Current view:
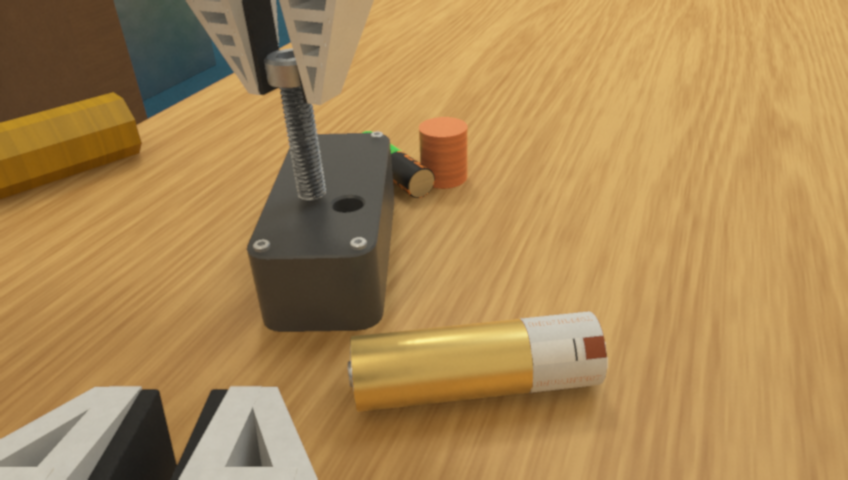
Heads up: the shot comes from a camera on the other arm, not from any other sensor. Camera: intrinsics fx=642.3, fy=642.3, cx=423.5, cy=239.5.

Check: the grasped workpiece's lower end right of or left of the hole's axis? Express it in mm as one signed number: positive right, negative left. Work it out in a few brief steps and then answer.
Bottom at (312, 194), hole at (347, 203)
Gap along the axis ≈ 2.2 mm
Pushed straight in, it lands at (313, 199)
Its miss has a component of 33.9 px left
Scale that way ≈ 2.9 px/mm
Offset = 33.9 / 2.9 = 11.7 mm
Answer: -11.7
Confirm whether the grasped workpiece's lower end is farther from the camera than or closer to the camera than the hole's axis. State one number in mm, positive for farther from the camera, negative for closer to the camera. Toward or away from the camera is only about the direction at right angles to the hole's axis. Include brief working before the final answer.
Bottom at (312, 194), hole at (347, 203)
Gap along the axis ≈ 2.2 mm
Pushed straight in, it lands at (313, 199)
Its miss has a component of 7.8 px farther from the camera
Scale that way ≈ 1.42 px/mm
Offset = 7.8 / 1.42 = 5.5 mm
Answer: 5.5
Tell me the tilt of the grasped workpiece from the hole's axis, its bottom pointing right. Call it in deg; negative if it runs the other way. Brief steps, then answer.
Bottom at (312, 194)
30 mm back along its center line: (298, 112)
If it were straight, that would be at (300, 113)
The difference has a component of 1.3 px left
At about 3.15 px/mm, that's 1.3 / 3.15 = 0.4 mm
Its tail end leans asin(0.4 / 30) = 1° that way, so its bottom points right
Answer: 1
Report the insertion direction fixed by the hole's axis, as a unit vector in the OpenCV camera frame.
[0.03, 0.83, 0.55]
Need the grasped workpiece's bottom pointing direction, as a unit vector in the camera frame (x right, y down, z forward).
[0.05, 0.84, 0.54]
